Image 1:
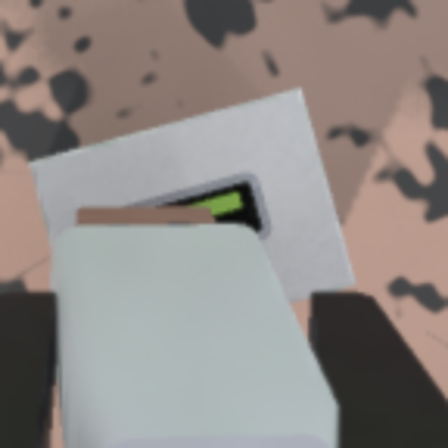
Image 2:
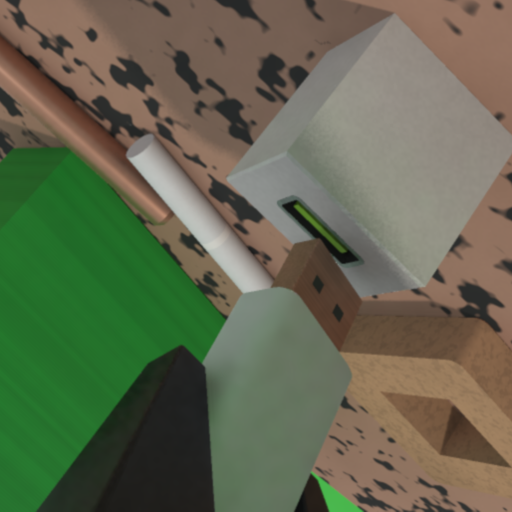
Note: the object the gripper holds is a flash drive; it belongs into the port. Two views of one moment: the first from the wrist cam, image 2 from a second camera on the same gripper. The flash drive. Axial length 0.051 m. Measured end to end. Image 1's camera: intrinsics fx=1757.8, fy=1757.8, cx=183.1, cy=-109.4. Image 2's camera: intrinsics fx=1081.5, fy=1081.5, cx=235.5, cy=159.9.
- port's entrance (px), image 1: (192, 223)
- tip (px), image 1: (142, 230)
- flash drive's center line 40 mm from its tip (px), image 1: (195, 422)
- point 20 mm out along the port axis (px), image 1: (203, 225)
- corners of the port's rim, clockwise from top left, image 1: (120, 215), (249, 179), (264, 230), (134, 267)
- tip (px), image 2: (329, 271)
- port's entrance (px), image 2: (320, 232)
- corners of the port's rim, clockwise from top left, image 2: (280, 204), (297, 199), (360, 260), (342, 264)
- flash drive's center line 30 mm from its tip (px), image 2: (242, 445)
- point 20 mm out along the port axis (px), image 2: (237, 346)
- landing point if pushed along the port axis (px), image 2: (340, 255)
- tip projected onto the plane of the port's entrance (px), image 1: (142, 230)
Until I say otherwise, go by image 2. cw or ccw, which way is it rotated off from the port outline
cw
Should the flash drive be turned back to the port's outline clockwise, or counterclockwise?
counterclockwise
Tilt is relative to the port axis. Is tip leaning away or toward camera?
away
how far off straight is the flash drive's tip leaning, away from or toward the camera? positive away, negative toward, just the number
+17°
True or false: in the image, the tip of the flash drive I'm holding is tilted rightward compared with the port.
False
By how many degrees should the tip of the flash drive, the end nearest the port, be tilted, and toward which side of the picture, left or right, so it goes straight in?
6° to the right
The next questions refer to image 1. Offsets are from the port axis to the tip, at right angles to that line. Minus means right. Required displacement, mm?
-4.6 mm
